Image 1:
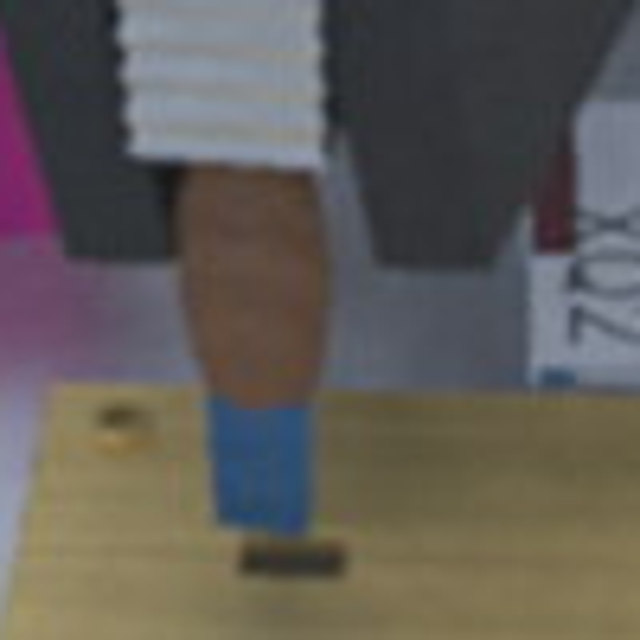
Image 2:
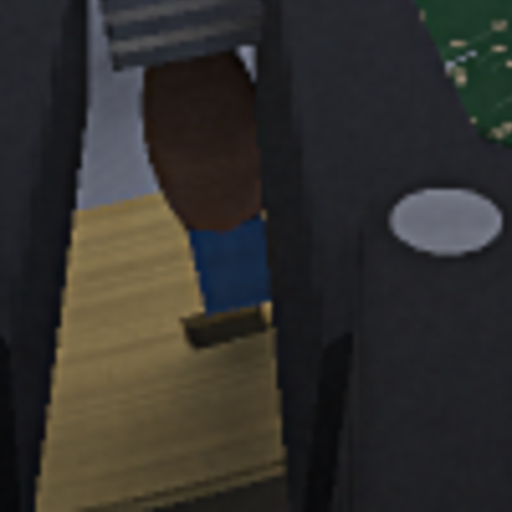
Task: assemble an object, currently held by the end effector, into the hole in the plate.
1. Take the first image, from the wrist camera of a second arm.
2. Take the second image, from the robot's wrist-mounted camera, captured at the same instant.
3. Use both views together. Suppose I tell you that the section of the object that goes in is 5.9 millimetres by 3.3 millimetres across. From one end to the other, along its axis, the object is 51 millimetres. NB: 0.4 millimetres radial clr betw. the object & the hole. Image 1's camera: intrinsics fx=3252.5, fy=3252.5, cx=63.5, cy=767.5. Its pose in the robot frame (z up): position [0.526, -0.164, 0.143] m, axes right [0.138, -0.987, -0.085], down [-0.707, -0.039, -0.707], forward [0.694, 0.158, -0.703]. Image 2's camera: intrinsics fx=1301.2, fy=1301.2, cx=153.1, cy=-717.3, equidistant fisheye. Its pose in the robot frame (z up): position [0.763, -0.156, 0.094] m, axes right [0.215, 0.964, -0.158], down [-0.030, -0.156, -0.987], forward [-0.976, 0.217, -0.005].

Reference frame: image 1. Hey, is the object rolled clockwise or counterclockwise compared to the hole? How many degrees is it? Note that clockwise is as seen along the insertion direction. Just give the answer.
6 degrees clockwise
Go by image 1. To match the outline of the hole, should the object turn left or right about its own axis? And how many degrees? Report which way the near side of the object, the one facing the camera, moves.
6 degrees right
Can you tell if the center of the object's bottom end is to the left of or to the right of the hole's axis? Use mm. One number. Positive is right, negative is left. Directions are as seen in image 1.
-1
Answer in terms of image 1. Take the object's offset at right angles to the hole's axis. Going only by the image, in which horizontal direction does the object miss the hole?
Leftward
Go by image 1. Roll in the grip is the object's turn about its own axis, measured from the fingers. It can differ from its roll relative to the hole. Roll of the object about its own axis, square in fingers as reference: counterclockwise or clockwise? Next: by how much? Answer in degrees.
8 degrees counterclockwise
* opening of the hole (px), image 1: (292, 554)
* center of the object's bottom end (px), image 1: (266, 516)
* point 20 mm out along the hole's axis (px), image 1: (280, 298)
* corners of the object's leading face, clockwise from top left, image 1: (225, 494), (318, 503), (308, 537), (214, 528)
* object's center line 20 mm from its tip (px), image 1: (252, 254)
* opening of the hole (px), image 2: (225, 324)
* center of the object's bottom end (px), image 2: (238, 296)
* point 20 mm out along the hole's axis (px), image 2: (190, 157)
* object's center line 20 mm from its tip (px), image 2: (203, 123)
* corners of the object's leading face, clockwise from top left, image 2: (200, 291), (270, 276), (277, 301), (205, 316)
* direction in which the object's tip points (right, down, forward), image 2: [0.16, 0.99, 0.00]
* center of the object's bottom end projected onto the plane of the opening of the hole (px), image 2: (243, 319)
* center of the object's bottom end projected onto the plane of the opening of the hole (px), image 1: (268, 553)
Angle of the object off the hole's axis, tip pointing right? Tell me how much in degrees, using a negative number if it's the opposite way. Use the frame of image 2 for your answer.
0
